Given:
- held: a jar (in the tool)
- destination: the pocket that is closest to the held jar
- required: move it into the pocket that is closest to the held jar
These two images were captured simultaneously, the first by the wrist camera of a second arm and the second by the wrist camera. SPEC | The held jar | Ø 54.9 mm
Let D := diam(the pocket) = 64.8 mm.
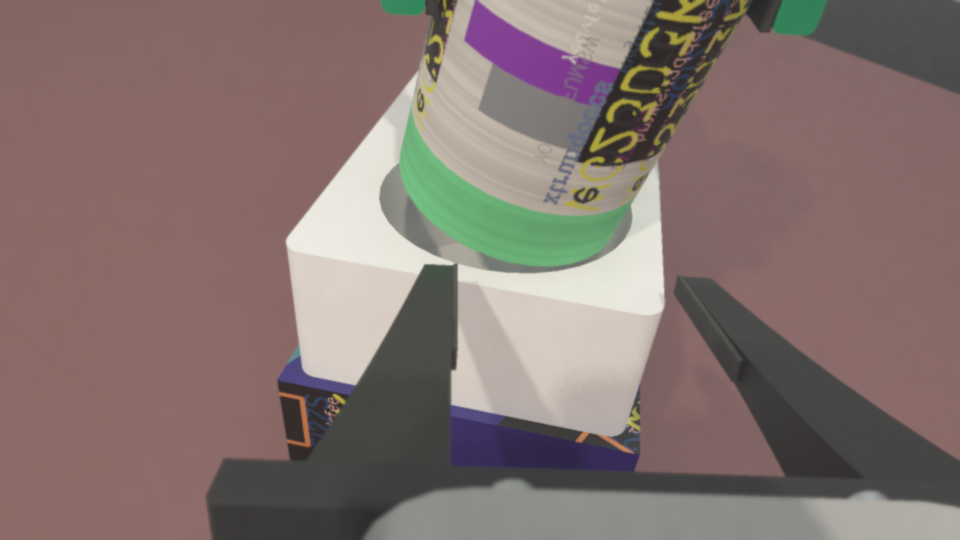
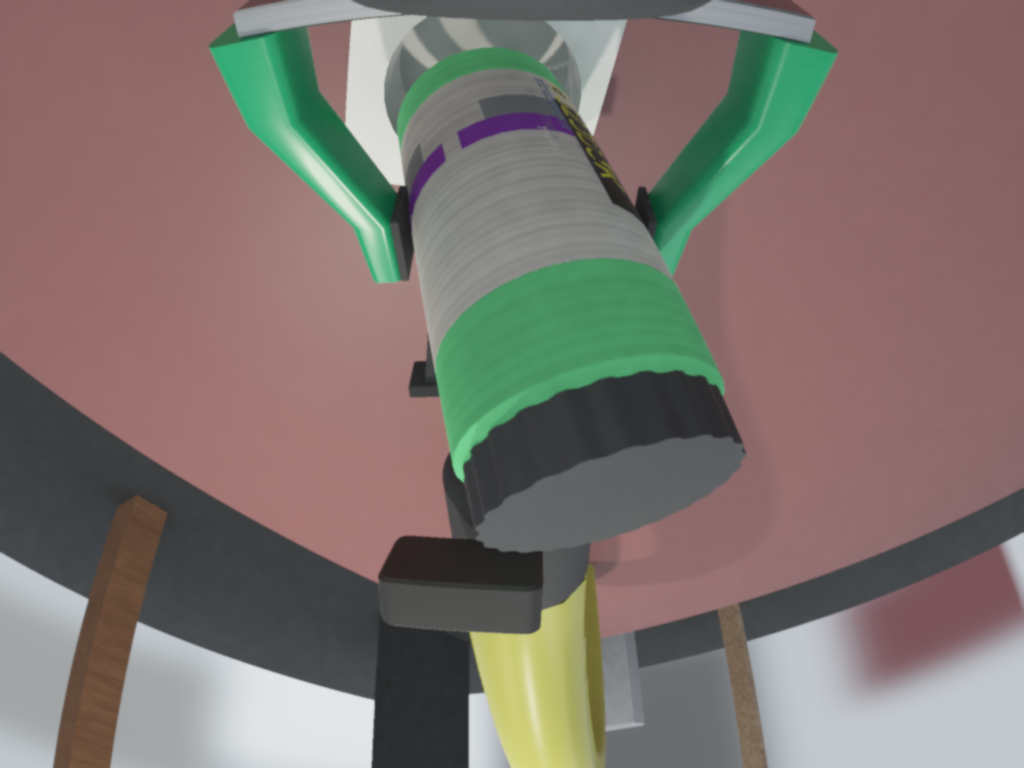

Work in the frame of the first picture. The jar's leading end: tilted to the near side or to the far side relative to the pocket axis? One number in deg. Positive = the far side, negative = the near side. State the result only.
+8.9

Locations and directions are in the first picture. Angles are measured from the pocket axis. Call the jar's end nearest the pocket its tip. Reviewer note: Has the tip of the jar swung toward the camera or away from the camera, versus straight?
The tip has swung 8.9° away from the camera.

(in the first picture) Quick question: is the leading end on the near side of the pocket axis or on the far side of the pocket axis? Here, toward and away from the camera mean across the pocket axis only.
near side

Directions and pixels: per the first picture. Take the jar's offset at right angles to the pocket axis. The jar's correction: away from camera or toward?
Away from the camera.

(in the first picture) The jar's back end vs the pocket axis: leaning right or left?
right
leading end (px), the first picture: (509, 186)
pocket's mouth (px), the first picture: (506, 196)
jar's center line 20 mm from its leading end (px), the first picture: (536, 119)
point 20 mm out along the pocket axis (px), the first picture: (514, 124)
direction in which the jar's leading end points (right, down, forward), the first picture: [-0.27, 0.65, 0.71]
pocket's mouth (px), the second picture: (482, 95)
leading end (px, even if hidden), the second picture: (482, 121)
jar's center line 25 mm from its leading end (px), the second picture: (498, 163)
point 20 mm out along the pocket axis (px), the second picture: (480, 116)
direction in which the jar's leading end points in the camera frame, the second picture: [-0.22, -0.83, 0.51]
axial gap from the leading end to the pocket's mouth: 6.7 mm
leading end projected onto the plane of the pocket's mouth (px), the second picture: (482, 113)
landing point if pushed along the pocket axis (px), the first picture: (506, 210)
